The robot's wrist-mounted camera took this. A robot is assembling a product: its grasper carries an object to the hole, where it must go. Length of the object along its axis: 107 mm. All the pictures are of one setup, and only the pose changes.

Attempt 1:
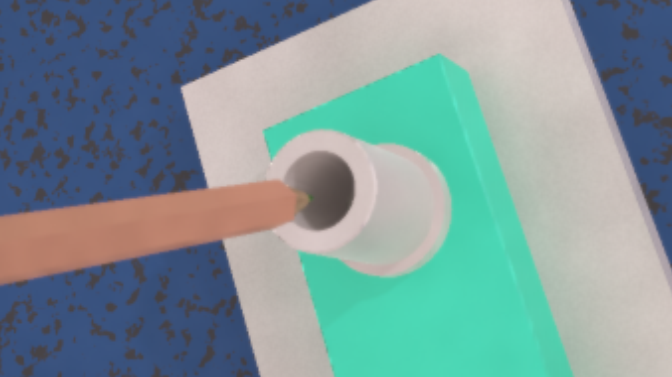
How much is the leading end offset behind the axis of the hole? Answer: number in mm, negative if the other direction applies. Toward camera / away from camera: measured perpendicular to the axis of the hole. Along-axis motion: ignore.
-4.3
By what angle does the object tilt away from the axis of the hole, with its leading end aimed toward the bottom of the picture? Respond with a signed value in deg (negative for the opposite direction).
-11
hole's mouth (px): (317, 190)
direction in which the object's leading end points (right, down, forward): [0.34, 0.00, 0.94]

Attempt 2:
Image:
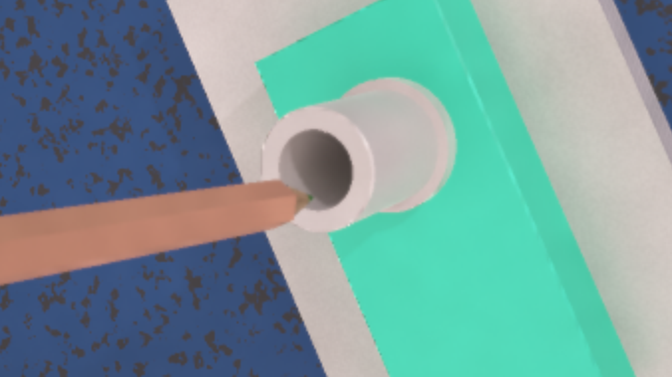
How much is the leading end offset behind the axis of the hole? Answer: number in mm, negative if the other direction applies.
-1.0
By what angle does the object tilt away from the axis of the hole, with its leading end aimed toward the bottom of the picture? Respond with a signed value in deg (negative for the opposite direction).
5
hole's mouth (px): (315, 170)
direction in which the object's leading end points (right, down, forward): [0.34, 0.00, 0.94]

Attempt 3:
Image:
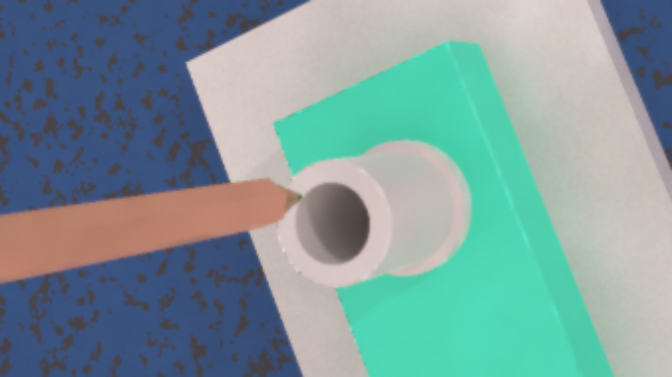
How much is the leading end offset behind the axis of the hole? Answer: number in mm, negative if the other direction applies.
1.4
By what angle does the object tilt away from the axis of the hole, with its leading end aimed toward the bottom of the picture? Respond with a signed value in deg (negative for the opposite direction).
0
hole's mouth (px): (332, 223)
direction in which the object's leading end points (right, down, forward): [0.33, 0.00, 0.95]

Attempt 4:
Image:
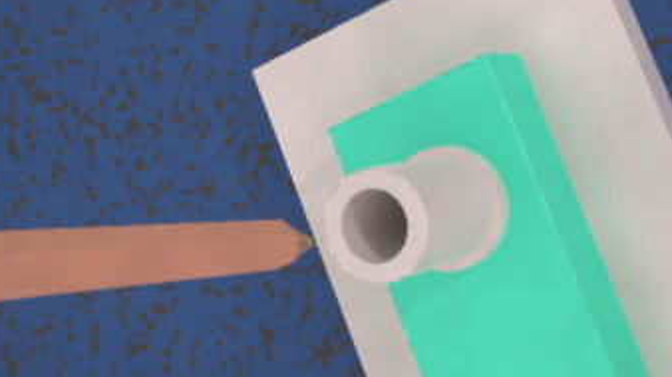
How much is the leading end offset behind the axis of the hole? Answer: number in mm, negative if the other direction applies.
-4.2
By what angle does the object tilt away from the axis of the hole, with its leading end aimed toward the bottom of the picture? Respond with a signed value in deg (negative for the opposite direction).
4
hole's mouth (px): (374, 226)
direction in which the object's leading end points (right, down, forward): [0.35, 0.07, 0.93]

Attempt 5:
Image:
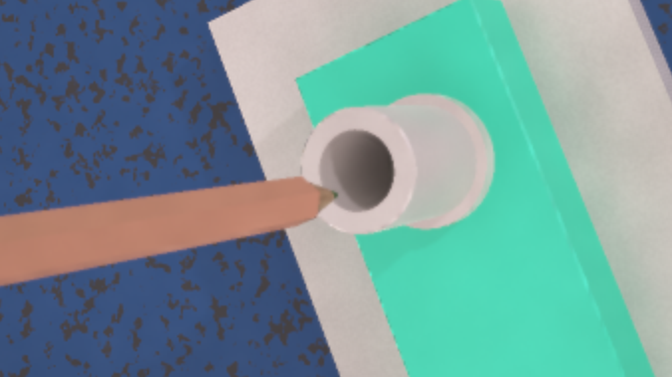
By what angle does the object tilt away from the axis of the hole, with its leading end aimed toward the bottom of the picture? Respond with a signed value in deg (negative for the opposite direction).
0
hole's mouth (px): (356, 170)
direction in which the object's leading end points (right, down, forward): [0.39, -0.01, 0.92]

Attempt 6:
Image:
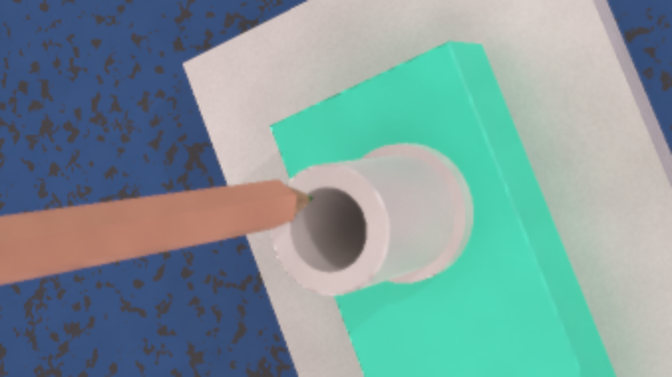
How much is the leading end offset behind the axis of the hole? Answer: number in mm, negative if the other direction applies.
1.9
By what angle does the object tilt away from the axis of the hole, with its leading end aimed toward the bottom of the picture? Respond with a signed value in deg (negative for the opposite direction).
0
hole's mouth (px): (328, 229)
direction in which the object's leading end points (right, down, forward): [0.34, 0.00, 0.94]

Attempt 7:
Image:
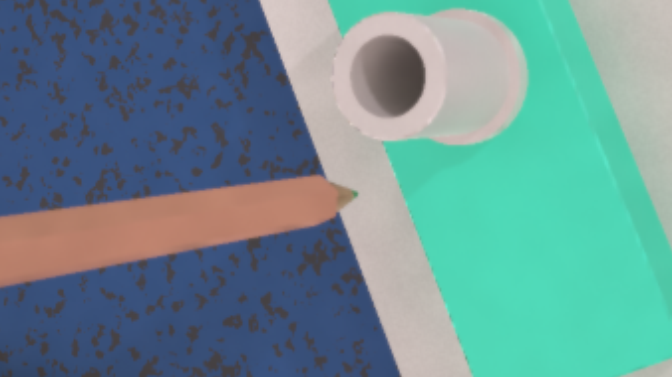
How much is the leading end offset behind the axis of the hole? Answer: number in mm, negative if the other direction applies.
3.2
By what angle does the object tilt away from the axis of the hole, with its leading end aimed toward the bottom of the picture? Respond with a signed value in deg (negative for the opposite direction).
0
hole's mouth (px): (387, 76)
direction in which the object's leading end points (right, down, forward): [0.42, -0.01, 0.91]

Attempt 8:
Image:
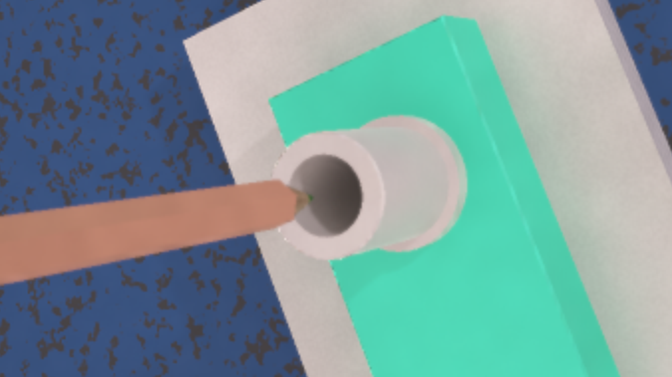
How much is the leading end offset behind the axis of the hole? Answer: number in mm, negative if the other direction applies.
0.0
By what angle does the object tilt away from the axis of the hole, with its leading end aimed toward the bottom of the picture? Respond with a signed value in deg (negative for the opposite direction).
0
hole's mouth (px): (324, 195)
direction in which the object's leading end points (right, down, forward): [0.34, 0.00, 0.94]
